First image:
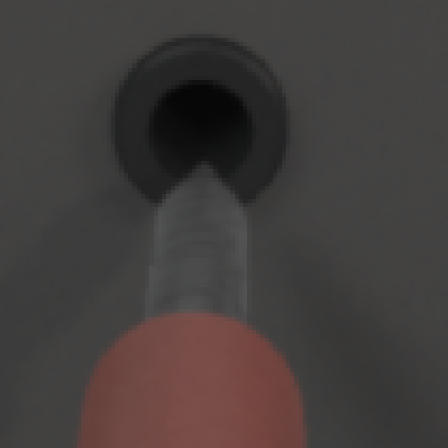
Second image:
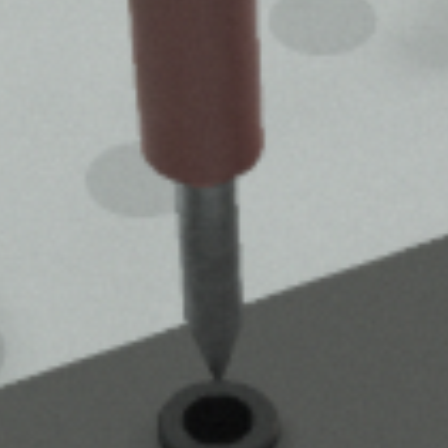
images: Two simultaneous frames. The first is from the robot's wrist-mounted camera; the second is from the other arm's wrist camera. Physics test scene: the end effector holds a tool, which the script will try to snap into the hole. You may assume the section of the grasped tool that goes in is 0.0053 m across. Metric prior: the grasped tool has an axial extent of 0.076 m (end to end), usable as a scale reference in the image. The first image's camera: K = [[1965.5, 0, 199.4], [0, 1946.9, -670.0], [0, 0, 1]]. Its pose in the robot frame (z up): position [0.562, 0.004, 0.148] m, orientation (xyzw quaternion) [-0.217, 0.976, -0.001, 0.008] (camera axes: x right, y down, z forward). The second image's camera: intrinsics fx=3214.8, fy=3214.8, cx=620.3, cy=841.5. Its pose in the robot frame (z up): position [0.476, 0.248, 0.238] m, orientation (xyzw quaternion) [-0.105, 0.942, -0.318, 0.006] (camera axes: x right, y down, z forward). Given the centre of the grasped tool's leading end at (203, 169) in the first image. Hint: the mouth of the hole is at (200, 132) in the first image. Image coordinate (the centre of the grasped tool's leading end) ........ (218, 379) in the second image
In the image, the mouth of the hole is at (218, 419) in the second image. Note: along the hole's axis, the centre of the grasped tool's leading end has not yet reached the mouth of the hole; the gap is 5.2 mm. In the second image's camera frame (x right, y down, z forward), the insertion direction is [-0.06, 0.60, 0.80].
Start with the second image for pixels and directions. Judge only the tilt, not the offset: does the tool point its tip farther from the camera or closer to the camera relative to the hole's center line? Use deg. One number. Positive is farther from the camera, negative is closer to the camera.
0
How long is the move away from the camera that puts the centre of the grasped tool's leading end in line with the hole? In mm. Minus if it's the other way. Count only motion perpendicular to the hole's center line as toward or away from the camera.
0.1
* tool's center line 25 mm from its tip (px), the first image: (194, 392)
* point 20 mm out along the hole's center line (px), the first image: (194, 285)
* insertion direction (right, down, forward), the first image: [0.02, 0.00, 1.00]
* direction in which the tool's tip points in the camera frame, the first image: [0.02, 0.00, 1.00]
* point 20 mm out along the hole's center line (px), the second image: (207, 256)
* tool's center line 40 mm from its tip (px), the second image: (194, 23)
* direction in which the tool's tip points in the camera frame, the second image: [-0.05, 0.60, 0.80]
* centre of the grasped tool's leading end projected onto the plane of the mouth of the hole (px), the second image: (220, 420)
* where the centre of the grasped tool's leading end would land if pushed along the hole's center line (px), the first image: (204, 133)
